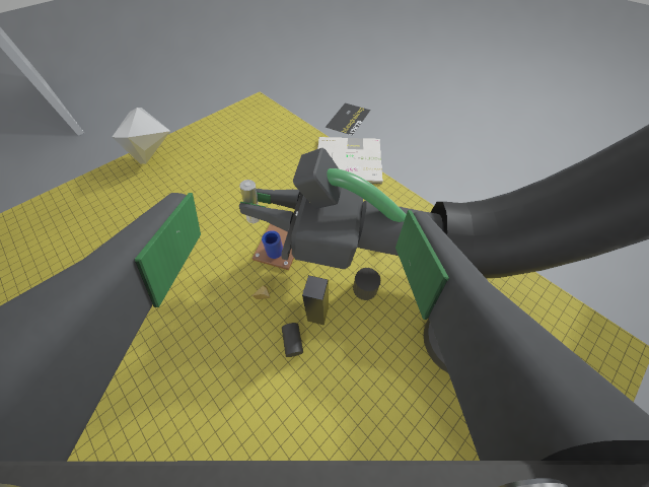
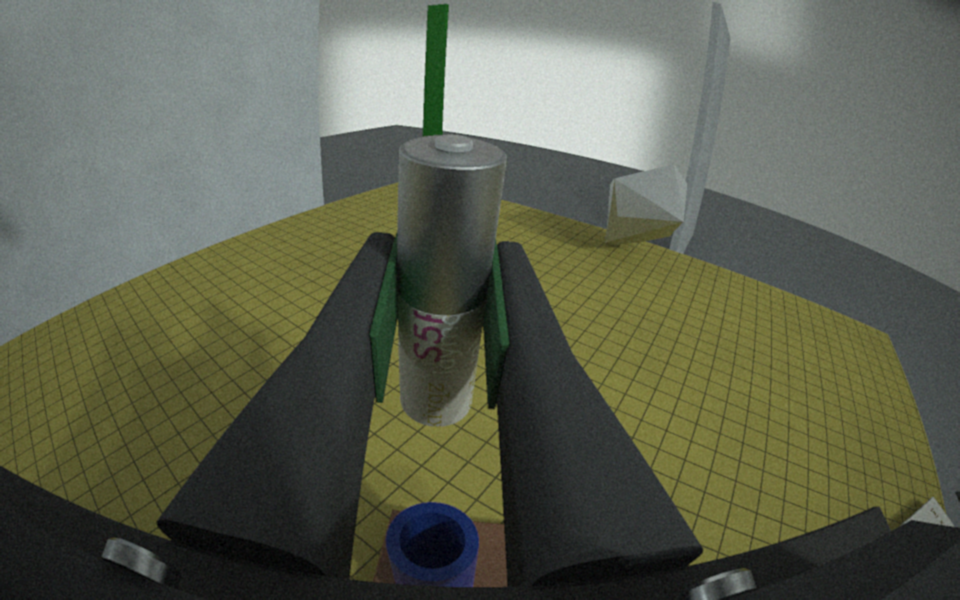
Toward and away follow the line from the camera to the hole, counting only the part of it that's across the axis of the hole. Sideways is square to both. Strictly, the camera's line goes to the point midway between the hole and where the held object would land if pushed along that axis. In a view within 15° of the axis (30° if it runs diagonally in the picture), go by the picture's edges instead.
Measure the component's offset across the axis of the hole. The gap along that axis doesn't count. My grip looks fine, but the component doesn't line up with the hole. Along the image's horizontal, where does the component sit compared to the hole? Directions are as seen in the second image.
To the right of it.

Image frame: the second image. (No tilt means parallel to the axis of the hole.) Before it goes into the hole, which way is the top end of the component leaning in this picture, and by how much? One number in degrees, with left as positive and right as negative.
-2°

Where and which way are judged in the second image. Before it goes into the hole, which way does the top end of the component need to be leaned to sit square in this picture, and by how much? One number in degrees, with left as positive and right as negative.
2°

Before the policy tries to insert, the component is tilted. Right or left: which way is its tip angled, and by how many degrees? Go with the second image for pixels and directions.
Left, 2 degrees

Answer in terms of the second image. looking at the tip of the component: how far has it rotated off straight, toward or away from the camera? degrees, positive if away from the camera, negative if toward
+6°

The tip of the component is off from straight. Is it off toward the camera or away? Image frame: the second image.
away

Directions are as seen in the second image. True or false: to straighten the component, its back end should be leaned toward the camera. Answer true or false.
false

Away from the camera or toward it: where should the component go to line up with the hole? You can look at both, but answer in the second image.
Toward it
